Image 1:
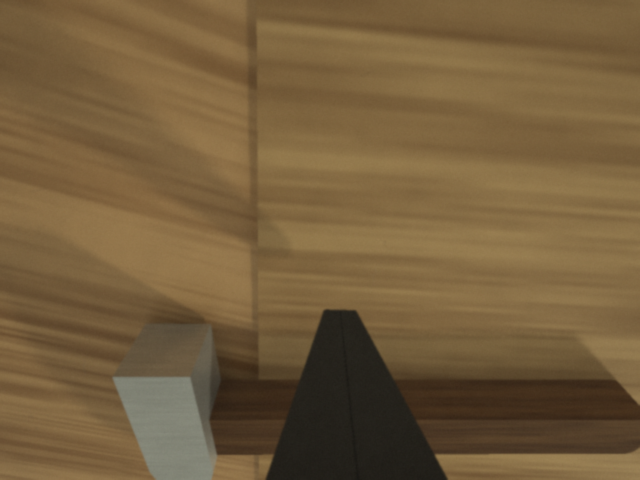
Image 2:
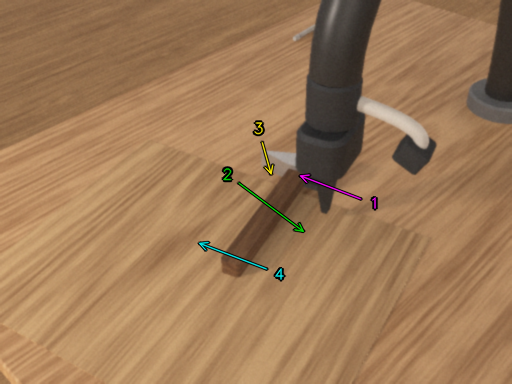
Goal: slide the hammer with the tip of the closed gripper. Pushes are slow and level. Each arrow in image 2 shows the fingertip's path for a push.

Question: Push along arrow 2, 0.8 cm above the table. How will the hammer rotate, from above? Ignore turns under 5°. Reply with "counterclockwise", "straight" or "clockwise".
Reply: counterclockwise
